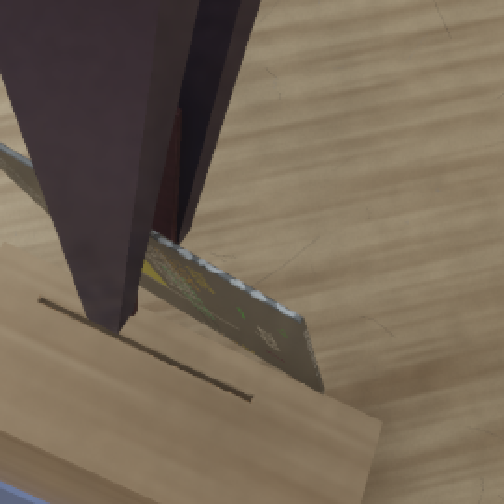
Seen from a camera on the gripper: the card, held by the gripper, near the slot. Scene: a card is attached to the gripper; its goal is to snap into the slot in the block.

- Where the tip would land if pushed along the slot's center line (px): (162, 371)
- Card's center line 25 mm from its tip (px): (189, 301)
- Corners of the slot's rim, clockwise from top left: (45, 298), (249, 394), (247, 400), (42, 303)

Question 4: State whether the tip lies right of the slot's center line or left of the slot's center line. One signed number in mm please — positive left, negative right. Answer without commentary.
-3.5

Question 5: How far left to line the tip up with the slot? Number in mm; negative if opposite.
+3.5
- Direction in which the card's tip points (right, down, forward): [0.19, 0.20, 0.96]

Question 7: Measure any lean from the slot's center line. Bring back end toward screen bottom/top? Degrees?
Toward screen top, 11°
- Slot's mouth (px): (147, 349)
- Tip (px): (208, 324)

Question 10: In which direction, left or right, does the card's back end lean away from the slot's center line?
Left

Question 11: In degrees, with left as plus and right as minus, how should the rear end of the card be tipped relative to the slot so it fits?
-27°

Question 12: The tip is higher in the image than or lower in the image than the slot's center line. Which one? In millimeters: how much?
4.9 mm lower

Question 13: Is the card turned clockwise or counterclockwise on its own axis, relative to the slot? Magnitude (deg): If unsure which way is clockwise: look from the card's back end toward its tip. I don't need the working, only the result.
11° clockwise
